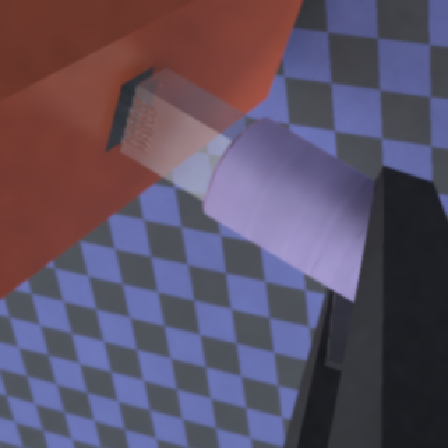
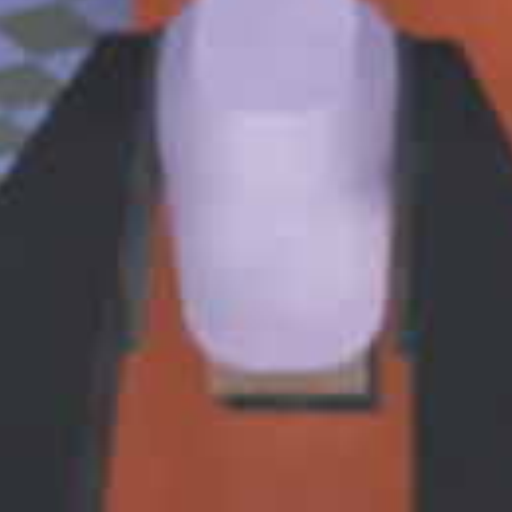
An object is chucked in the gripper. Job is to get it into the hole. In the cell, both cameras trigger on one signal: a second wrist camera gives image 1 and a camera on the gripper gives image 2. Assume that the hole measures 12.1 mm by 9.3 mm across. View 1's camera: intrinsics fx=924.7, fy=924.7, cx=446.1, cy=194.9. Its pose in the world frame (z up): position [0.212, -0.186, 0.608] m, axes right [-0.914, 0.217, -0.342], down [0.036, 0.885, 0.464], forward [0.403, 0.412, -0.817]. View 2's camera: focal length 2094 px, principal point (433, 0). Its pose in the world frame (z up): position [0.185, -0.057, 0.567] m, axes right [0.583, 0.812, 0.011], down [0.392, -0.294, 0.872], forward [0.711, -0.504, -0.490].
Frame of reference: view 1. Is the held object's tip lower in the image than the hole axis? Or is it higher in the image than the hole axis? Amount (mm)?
higher, 1.0 mm

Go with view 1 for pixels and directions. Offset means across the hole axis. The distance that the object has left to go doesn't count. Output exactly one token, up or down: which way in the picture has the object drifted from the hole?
up

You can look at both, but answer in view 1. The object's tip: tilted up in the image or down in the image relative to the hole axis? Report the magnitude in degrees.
down, 1 degree

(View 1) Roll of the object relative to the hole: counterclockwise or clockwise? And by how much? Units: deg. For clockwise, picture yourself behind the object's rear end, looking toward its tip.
clockwise, 1 degree

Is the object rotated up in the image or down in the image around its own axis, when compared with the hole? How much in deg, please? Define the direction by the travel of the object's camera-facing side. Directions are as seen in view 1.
up, 1 degree

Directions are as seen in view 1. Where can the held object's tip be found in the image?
(141, 108)

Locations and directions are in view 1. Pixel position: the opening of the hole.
(129, 109)

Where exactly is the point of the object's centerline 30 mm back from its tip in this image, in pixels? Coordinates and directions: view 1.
(327, 219)

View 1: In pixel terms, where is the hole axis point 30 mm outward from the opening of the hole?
(312, 223)

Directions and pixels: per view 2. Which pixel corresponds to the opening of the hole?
(300, 367)

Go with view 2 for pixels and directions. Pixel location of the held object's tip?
(289, 353)

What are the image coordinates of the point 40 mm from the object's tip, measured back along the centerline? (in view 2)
(277, 106)

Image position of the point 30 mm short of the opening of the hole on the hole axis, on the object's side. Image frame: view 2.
(294, 208)

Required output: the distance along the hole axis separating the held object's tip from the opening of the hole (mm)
1.4 mm

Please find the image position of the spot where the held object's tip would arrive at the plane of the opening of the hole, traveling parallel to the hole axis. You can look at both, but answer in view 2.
(289, 359)

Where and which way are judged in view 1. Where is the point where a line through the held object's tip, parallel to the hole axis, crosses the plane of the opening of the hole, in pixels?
(133, 103)

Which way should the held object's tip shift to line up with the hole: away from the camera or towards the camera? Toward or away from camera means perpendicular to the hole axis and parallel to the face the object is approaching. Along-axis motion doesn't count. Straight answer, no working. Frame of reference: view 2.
towards

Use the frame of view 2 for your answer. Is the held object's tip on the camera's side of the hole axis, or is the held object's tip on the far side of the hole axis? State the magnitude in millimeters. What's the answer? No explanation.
far side, 0.7 mm
